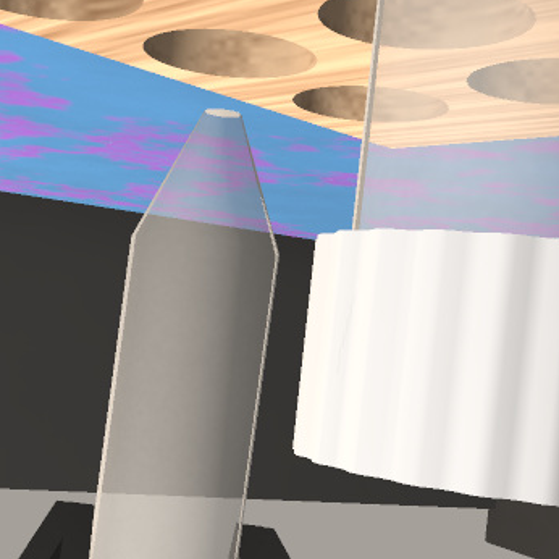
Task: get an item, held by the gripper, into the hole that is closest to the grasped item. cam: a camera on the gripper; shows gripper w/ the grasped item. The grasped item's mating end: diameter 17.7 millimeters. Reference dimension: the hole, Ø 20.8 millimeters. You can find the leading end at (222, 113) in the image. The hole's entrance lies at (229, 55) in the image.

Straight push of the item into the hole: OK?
Yes. It's lined up and straight, so guide it straight in.
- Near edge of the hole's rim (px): (232, 29)
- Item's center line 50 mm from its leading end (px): (166, 529)
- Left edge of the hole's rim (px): (142, 47)
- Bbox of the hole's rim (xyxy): [142, 28, 317, 78]
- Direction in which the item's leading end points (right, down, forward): [0.13, -0.99, -0.01]
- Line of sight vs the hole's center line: 75 degrees
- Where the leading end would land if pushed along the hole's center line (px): (229, 54)
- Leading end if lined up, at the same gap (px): (222, 113)
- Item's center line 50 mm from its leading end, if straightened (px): (176, 531)
